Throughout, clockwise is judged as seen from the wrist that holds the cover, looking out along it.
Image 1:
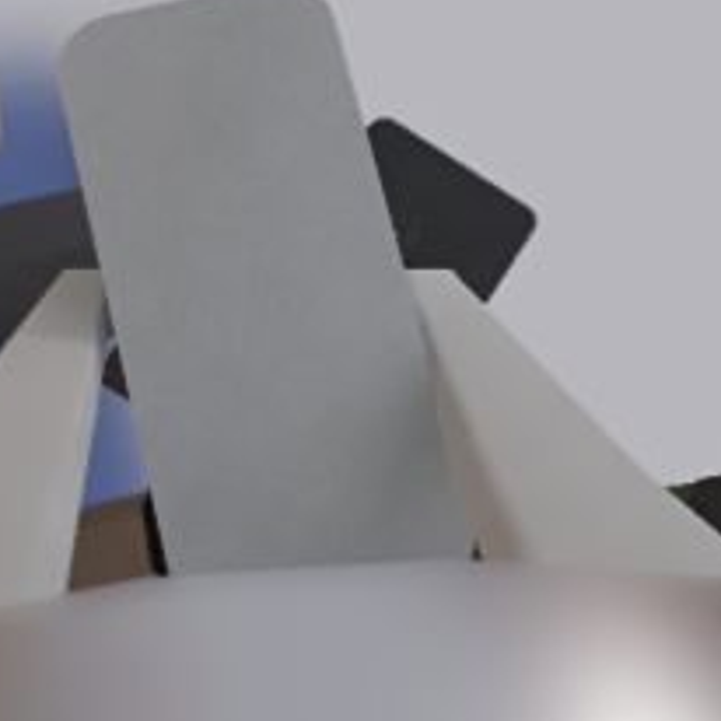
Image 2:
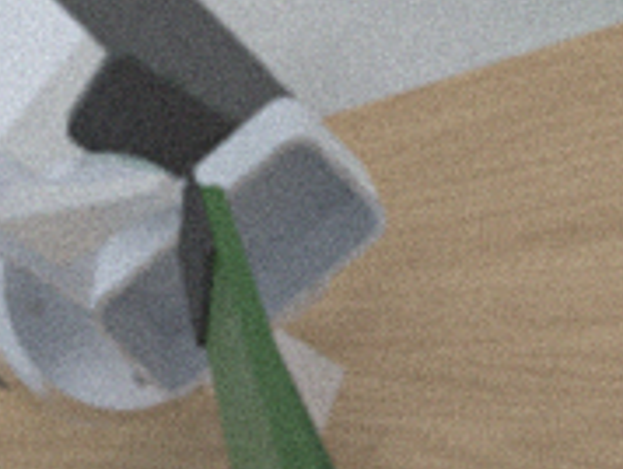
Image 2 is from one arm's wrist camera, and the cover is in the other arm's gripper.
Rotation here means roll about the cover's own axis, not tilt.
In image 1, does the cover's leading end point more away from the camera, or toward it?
Away

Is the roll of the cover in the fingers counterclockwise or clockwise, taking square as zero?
Counterclockwise
